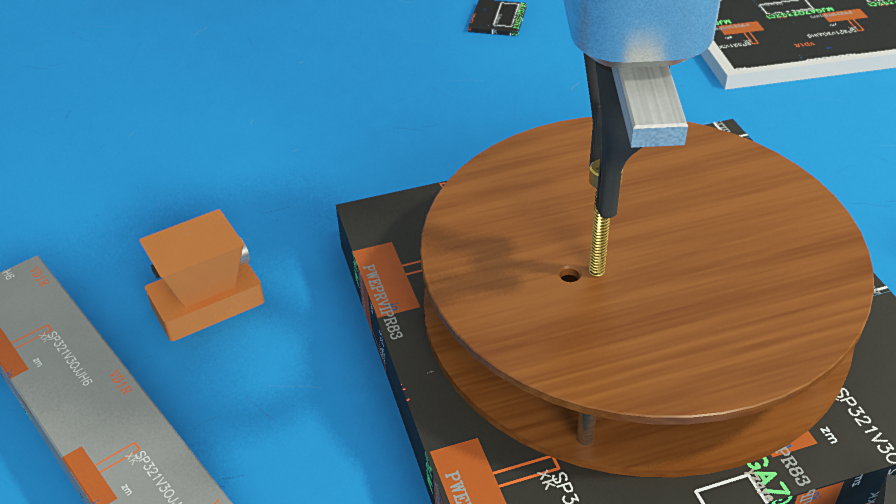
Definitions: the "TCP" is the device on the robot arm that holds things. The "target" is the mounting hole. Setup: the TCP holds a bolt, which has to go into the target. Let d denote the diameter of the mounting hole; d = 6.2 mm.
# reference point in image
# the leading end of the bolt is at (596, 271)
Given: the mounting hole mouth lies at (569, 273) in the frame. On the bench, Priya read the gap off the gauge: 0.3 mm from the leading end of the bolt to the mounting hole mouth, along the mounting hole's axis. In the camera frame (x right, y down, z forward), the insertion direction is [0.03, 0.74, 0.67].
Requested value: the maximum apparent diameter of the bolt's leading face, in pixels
16

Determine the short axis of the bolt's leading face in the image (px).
10

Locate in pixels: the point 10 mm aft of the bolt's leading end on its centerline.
(599, 246)

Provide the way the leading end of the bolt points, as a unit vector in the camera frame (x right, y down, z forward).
[0.02, 0.77, 0.64]

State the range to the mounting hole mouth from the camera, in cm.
31.8 cm

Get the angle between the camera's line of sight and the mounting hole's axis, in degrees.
47

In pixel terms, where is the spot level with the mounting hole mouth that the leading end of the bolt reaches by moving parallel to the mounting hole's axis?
(596, 272)

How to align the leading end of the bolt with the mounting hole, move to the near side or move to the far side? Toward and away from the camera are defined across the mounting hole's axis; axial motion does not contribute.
near side

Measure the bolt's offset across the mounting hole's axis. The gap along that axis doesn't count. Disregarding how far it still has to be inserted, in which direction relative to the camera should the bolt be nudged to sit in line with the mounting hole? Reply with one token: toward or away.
toward

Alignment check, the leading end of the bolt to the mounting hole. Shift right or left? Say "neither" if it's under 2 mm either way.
left

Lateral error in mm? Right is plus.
8.2 mm

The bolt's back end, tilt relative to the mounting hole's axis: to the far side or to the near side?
far side

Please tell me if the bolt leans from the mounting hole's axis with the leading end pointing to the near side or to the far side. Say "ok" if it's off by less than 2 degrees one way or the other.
near side

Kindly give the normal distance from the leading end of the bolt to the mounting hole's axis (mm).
8.4
